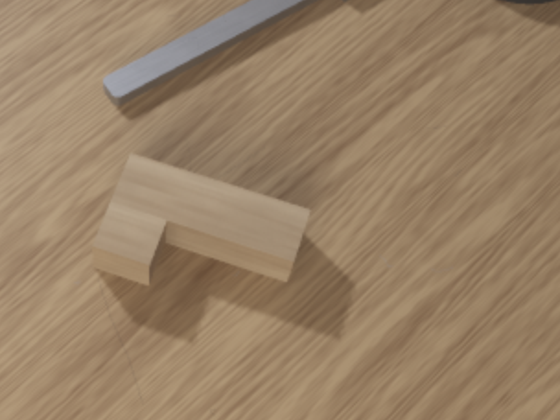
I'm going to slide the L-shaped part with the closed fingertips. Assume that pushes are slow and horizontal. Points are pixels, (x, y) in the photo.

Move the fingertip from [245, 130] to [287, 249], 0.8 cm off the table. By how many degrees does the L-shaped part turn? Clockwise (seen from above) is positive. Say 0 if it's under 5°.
21
